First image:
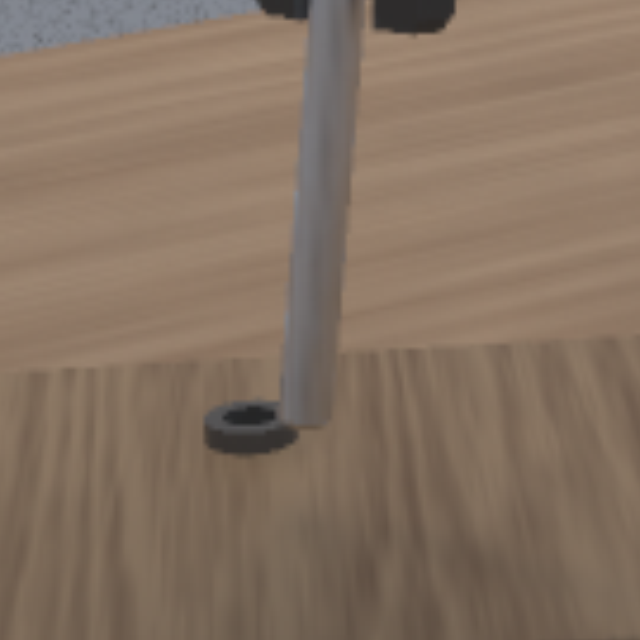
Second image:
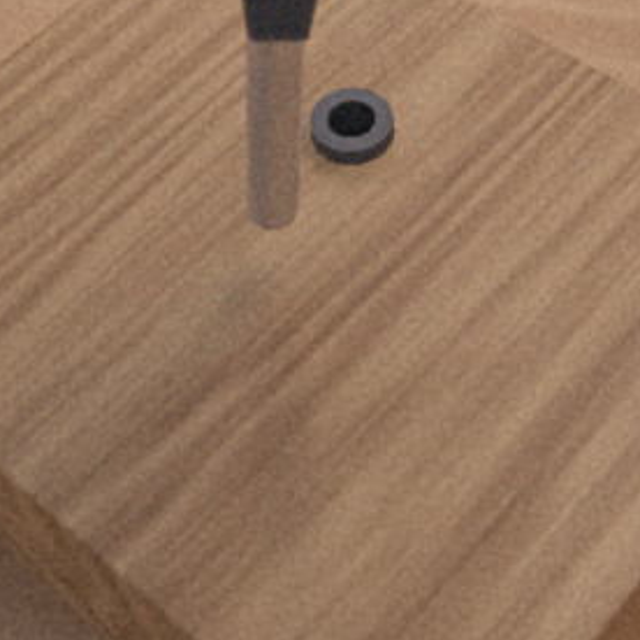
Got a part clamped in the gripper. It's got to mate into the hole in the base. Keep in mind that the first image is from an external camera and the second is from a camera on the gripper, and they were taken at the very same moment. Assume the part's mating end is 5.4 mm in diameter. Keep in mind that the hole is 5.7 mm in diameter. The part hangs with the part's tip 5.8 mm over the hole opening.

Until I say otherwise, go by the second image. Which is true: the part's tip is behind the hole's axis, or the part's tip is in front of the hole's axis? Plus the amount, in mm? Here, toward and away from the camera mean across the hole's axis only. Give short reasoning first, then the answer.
The second image: lower end at (272, 213), hole at (351, 118)
The first image: lower end at (304, 424), hole at (250, 416)
Let g be the gap along the axis, d the offset away from the second image's camera, and s the offset to the right in the second image
s ≈ -10.0 mm
In the second image it looks -9.1 mm out along the axis: 0.66 g + 0.75 d + 0.03 s = -9.1
In the first image it looks -1.1 mm out along the axis: 0.94 g + 0.24 d + 0.26 s = -1.1
Solving: g = 5.9 mm, d = -16.9 mm
So: 16.9 mm in front

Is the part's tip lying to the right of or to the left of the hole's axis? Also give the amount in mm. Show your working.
Lower end at (272, 213), hole at (351, 118)
Gap along the axis ≈ 5.8 mm
Pushed straight in, it lands at (277, 245)
Its miss has a component of 89.7 px to the left
Scale that way ≈ 8.94 px/mm
Offset = 89.7 / 8.94 = 10.0 mm
So: 10.0 mm left

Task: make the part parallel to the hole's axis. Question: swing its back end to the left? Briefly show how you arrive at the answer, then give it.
Lower end at (272, 213)
20 mm back along its center line: (274, 95)
If it were straight, that would be at (250, 86)
The difference has a component of 22.4 px to the right
At about 10.38 px/mm, that's 22.4 / 10.38 = 2.2 mm
Its back end leans asin(2.2 / 20) = 6° that way, so its lower end points to the left
So: Yes

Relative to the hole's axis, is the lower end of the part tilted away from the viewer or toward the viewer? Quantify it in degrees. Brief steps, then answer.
If it were straight, the part would be seen about 38° from end-on
It's seen about 34° from end-on
Its back end leans 38 - 34 = 4° toward the viewer, so its lower end points away from the viewer
So: 4 degrees away
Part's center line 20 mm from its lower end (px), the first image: (319, 228)
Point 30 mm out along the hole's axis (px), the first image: (235, 139)
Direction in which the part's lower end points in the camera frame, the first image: [-0.10, 0.97, 0.23]
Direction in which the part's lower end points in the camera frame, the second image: [-0.01, 0.60, 0.80]
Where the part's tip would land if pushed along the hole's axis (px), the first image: (307, 479)
